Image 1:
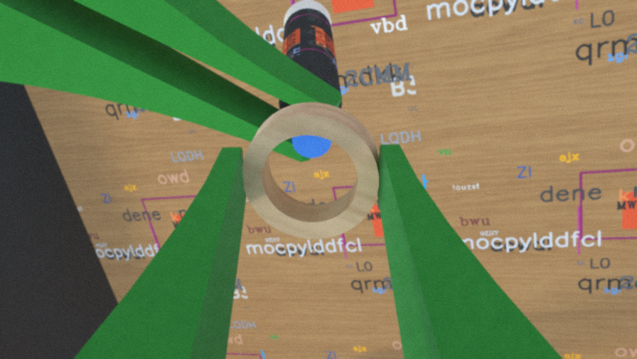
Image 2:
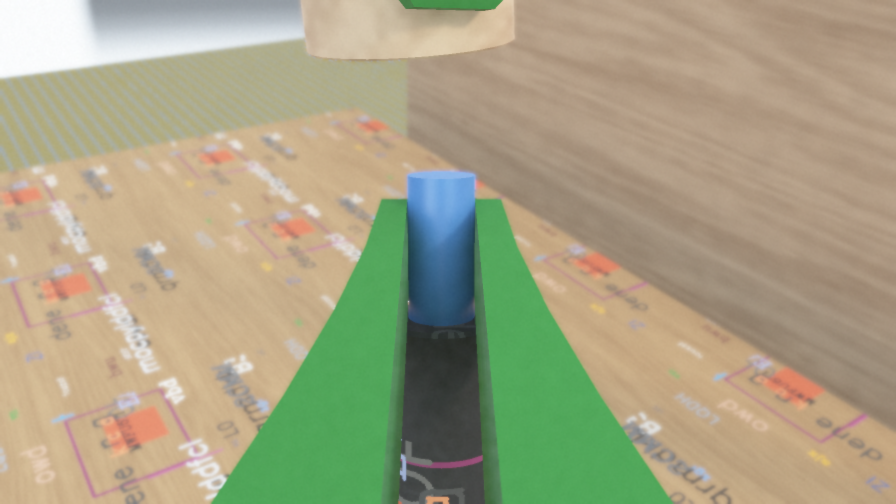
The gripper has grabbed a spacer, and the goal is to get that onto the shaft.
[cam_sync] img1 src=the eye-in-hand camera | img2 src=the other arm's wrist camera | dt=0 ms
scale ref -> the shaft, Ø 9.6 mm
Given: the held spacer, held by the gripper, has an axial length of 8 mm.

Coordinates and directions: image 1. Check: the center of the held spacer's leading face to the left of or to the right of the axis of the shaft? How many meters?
Right, 0.0003 m

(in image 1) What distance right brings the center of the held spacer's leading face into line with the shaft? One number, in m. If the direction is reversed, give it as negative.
-0.0003

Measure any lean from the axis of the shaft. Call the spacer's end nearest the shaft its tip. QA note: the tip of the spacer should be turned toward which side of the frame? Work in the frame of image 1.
Left

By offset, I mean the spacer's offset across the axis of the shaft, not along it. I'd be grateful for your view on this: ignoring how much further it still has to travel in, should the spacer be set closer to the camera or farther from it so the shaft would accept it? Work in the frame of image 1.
farther

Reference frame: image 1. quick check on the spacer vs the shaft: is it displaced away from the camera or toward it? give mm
toward the camera, 4.2 mm

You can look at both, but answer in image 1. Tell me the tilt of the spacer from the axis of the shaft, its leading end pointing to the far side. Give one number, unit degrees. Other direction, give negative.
6.9

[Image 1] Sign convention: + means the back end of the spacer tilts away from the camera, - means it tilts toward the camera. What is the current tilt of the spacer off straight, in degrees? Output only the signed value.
-6.9
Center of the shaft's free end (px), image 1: (311, 141)
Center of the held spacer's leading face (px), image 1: (314, 163)
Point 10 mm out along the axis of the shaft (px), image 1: (312, 162)
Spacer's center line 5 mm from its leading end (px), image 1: (311, 174)
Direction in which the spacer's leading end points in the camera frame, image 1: [0.11, -0.44, 0.89]
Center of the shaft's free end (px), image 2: (441, 174)
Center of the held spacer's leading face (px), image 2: (411, 45)
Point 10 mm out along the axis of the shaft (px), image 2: (441, 102)
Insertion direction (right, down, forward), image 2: [0.00, 0.98, 0.21]
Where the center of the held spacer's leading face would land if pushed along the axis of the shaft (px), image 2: (412, 176)
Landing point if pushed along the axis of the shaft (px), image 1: (312, 125)
